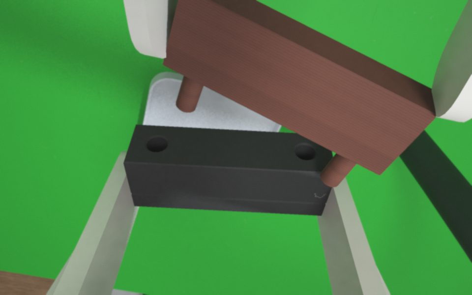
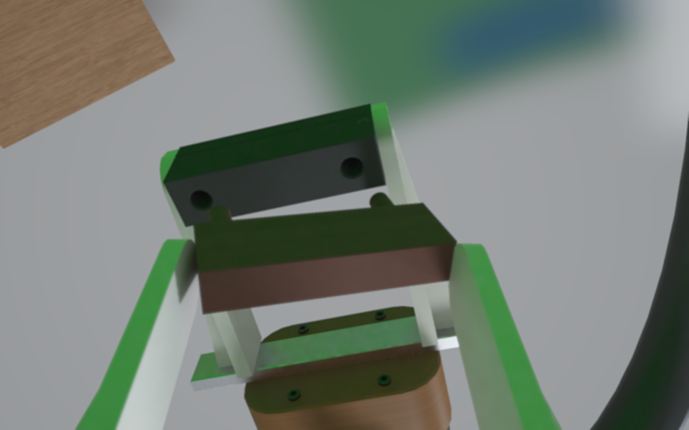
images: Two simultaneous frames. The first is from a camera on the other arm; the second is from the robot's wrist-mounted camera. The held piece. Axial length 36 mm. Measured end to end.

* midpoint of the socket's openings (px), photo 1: [231, 147]
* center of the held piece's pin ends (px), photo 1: [256, 143]
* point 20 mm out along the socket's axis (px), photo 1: [234, 98]
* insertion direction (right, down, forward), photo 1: [-0.04, 0.70, 0.71]
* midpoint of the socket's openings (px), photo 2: [275, 184]
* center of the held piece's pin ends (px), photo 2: [302, 206]
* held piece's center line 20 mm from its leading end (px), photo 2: [319, 242]
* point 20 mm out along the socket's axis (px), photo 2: [268, 222]
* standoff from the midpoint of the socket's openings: 7.5 mm
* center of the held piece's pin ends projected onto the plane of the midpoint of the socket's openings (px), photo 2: [303, 192]
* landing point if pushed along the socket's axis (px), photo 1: [254, 160]
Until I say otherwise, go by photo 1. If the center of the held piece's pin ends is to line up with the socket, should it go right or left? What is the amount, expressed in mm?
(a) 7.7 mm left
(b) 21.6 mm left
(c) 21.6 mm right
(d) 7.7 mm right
a
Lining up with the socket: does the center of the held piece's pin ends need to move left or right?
left
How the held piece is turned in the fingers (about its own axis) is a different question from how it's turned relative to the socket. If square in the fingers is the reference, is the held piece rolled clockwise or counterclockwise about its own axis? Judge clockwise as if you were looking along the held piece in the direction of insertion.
clockwise
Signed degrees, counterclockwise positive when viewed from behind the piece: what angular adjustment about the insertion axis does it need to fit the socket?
+18
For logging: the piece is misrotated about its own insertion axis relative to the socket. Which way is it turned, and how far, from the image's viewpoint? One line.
clockwise 18 degrees
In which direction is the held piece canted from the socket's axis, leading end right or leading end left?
left
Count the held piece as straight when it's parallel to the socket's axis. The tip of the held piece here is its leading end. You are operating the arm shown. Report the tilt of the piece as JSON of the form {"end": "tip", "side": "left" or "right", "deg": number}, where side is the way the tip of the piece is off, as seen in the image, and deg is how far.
{"end": "tip", "side": "left", "deg": 16}
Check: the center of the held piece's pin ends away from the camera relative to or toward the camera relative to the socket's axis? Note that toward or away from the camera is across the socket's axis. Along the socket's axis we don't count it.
toward
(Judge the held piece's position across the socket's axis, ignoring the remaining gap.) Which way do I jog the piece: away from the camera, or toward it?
away
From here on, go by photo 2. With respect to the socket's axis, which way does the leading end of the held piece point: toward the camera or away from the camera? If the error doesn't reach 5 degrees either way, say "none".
away
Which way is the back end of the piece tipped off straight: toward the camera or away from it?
The back end is tipped toward the camera.
